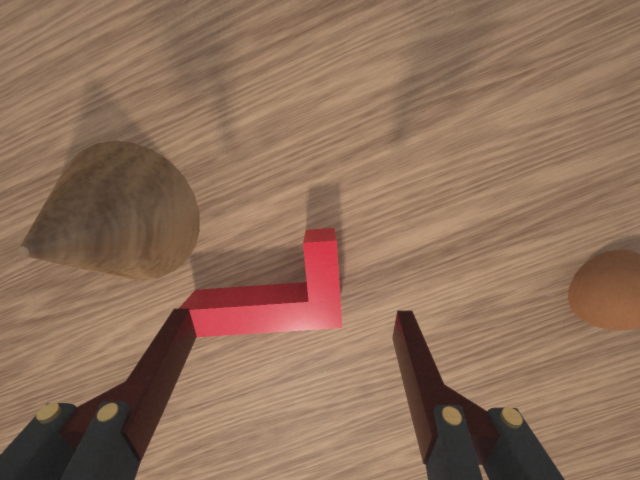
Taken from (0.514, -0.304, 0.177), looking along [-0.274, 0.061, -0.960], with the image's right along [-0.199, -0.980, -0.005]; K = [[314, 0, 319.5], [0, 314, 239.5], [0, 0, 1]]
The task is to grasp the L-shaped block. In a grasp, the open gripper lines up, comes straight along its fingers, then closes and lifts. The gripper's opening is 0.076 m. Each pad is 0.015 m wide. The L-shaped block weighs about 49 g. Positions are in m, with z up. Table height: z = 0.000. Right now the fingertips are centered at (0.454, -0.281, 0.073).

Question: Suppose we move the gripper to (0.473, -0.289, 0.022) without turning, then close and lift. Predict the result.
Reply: It's held firmly, and lifts cleanly.
